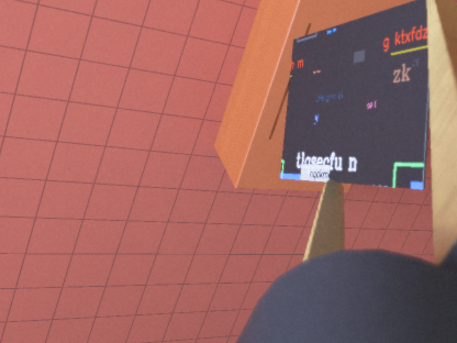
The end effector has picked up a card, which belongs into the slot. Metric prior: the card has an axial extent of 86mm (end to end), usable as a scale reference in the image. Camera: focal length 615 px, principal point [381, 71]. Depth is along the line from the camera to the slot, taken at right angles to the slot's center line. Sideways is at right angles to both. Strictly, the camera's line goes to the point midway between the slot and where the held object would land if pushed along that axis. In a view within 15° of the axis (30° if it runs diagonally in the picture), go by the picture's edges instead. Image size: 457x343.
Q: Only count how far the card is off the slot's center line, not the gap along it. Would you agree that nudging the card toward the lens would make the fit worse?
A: Yes
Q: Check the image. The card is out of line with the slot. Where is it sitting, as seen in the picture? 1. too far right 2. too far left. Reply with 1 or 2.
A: 2
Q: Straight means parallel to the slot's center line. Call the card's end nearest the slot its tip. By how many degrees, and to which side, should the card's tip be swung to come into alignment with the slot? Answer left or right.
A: 24 degrees, right
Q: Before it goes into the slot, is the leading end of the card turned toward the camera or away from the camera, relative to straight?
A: away
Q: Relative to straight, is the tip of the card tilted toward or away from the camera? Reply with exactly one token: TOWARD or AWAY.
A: AWAY
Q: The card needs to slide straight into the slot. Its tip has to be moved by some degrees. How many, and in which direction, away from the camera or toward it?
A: 21 degrees, toward the camera.
